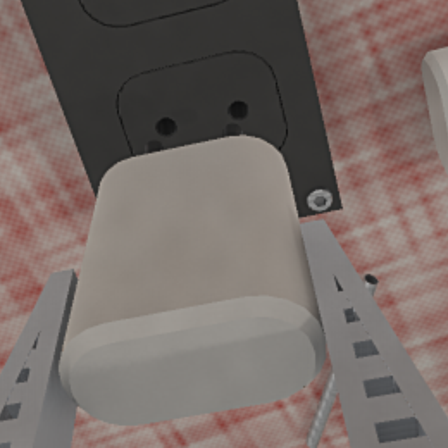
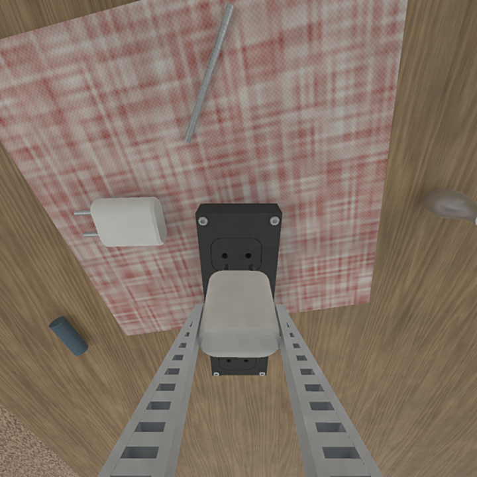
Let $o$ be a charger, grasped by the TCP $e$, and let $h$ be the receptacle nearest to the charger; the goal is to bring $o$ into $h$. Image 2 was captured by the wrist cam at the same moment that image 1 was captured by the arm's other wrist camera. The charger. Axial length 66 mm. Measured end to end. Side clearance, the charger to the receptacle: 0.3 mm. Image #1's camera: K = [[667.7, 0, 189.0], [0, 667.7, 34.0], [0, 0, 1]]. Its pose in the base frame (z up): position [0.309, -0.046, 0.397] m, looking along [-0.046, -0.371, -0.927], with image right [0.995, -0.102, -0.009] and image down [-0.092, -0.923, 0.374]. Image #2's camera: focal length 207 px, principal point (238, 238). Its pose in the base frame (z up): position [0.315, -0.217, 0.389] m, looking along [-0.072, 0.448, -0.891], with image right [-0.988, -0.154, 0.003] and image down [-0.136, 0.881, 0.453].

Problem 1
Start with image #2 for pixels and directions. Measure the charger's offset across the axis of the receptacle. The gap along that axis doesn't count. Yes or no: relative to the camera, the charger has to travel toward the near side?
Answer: Yes
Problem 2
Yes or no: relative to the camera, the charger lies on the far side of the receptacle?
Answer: Yes
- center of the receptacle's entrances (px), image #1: (202, 118)
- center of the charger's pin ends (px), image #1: (193, 138)
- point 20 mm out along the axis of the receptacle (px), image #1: (203, 162)
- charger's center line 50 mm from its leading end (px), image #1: (192, 293)
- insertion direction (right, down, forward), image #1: [0.01, -0.37, 0.93]
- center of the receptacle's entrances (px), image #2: (236, 255)
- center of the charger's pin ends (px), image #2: (238, 266)
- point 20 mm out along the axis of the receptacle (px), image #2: (236, 270)
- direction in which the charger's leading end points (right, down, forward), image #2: [0.00, -0.45, 0.89]
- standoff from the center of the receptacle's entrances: 11.8 mm
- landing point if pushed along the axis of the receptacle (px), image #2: (238, 257)
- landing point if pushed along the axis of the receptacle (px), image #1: (193, 114)
